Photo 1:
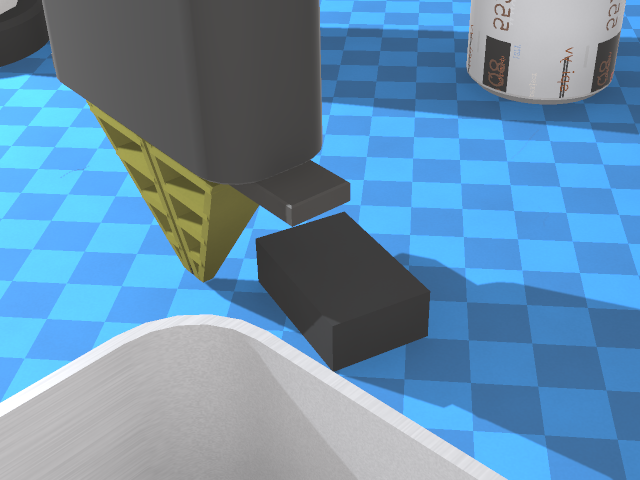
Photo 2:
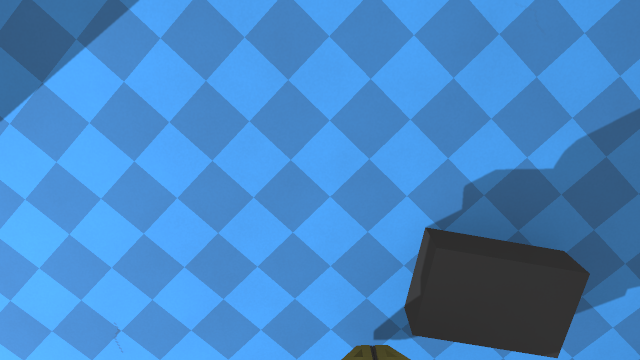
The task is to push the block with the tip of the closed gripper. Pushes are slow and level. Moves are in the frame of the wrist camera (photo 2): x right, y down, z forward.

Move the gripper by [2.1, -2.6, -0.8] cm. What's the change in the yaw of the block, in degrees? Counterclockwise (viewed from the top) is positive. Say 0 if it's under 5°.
-27

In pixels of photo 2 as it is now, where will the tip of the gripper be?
[435, 282]
